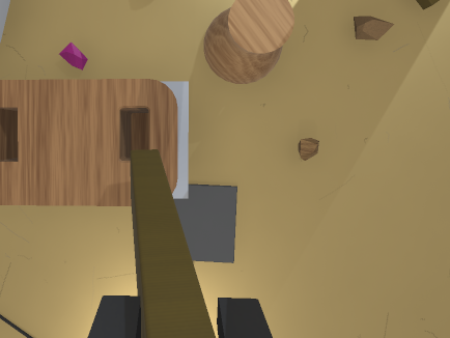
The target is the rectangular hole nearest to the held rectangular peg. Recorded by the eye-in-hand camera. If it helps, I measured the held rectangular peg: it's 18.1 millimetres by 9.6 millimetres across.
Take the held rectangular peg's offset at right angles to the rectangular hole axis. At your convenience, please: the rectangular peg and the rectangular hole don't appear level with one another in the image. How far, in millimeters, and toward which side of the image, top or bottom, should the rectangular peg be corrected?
Toward the top, 13.6 mm
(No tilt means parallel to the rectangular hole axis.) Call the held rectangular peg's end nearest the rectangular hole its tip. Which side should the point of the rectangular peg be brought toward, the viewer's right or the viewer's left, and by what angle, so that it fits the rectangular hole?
The viewer's right, 9°
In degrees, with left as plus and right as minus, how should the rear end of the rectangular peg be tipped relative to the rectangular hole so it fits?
+9°
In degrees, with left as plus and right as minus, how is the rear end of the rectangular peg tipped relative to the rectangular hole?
-9°
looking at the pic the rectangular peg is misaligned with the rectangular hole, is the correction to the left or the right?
to the left
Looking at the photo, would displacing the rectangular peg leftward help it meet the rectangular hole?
Yes
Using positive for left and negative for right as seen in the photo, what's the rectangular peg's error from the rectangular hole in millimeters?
-4.6 mm
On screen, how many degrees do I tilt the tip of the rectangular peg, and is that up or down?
17°, down
